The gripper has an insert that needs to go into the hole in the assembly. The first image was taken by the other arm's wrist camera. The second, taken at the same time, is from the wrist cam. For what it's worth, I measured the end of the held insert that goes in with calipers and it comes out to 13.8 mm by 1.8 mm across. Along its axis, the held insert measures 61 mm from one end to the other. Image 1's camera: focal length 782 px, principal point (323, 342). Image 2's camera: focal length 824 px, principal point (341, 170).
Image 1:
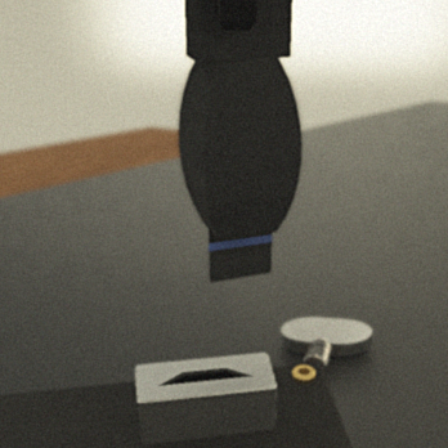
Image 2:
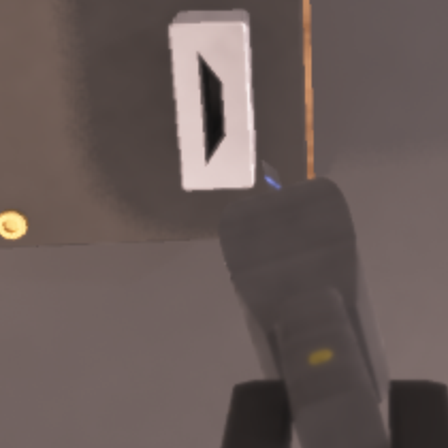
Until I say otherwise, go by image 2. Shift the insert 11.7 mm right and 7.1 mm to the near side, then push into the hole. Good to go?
No. That move goes the wrong way. Tilt the insert's back end 6° left, pivoting on its tip. Twist it 13° clockwise, as seen from its back end. Move the insert 11.7 mm left and 7.1 mm to the near side. Then push it straight in.
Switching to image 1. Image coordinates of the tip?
(239, 276)
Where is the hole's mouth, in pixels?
(205, 375)
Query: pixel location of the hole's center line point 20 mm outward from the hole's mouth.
(202, 296)
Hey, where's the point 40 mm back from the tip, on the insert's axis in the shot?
(239, 80)
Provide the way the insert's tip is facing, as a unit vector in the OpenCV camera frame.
[-0.05, 0.86, 0.52]
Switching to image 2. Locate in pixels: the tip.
(278, 196)
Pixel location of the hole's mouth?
(212, 109)
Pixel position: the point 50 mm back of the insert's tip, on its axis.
(335, 404)
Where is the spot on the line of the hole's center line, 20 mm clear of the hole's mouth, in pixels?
(202, 149)
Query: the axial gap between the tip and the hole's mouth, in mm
17.3 mm
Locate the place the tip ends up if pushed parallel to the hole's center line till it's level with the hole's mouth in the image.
(278, 158)
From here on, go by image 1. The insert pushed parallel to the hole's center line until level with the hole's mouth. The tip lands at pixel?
(239, 341)
